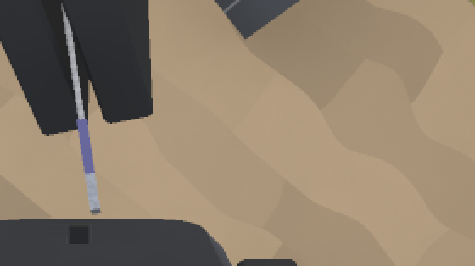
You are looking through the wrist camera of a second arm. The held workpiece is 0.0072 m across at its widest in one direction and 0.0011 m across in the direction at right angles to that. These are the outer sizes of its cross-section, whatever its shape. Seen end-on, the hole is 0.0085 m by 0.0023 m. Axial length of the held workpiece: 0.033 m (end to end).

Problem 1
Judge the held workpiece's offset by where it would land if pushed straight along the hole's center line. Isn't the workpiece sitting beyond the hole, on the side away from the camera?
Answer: Yes
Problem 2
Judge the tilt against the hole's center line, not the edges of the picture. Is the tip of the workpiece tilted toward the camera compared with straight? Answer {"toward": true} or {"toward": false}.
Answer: {"toward": true}
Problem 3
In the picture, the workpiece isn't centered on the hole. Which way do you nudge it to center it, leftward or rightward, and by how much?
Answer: Leftward, 2.0 mm
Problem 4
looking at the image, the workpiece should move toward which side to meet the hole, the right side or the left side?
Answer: the left side
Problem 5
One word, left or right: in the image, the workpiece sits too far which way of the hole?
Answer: right
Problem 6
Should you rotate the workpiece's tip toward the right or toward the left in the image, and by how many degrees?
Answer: Toward the left, 8°
